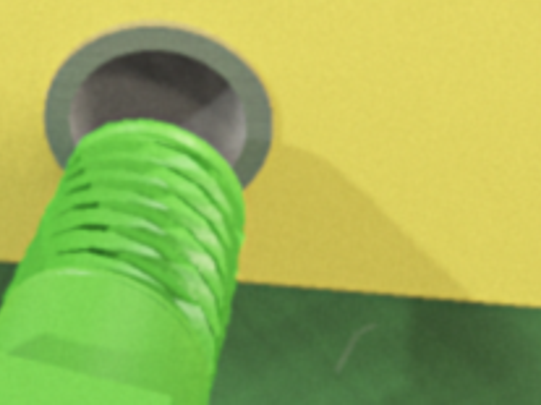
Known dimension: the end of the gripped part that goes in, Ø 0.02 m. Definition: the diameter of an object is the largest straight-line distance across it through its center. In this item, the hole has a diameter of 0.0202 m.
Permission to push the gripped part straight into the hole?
No. Tilt the gripped part's rear end 11 degrees right, pivoting on its tip. Then slide it straight in.
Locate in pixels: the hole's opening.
(157, 125)
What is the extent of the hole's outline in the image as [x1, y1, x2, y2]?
[70, 49, 245, 196]
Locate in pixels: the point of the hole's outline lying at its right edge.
(246, 131)
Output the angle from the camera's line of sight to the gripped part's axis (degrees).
40 degrees
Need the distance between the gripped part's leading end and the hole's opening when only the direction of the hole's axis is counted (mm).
12.1 mm
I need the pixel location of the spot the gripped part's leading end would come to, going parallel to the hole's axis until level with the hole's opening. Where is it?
(158, 124)
